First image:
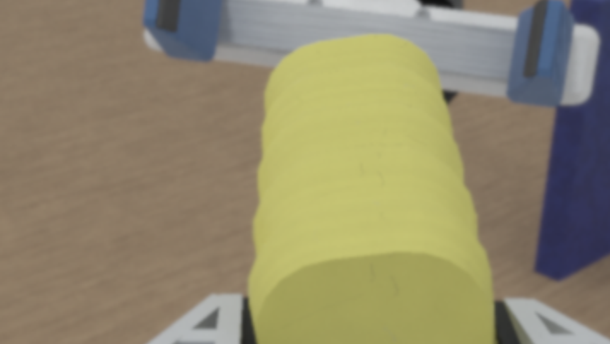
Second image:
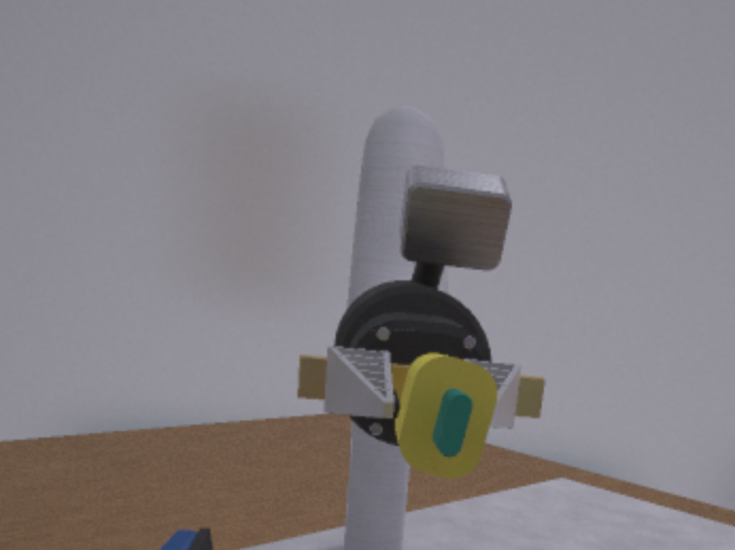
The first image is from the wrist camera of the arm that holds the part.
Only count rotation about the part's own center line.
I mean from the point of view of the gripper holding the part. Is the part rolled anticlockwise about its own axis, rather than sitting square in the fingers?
yes
